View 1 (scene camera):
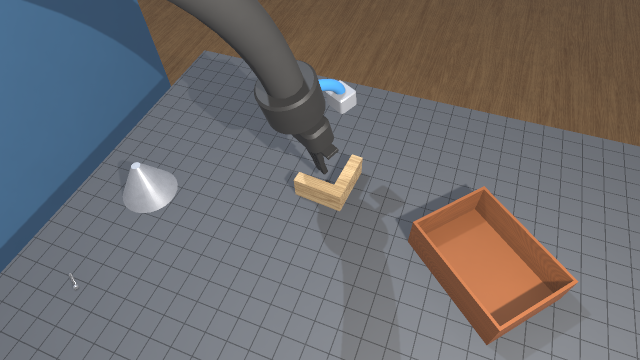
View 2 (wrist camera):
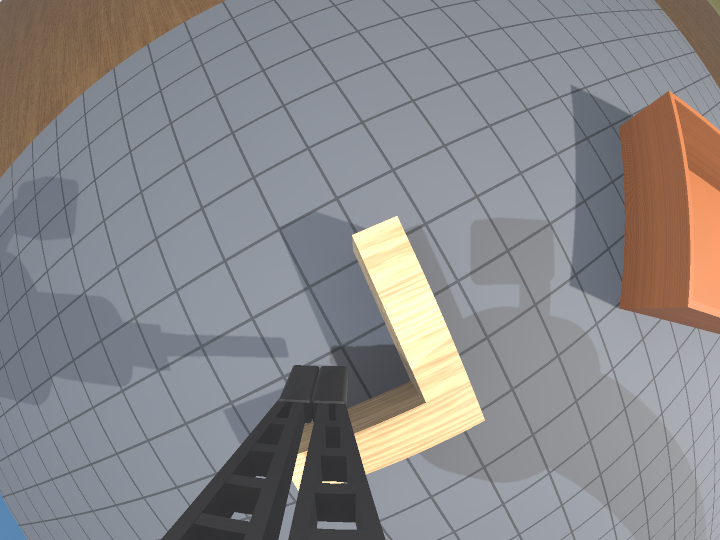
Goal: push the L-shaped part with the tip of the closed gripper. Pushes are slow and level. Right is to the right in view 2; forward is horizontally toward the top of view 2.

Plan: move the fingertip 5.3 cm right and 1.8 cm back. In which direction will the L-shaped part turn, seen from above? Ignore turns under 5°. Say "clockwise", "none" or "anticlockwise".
anticlockwise
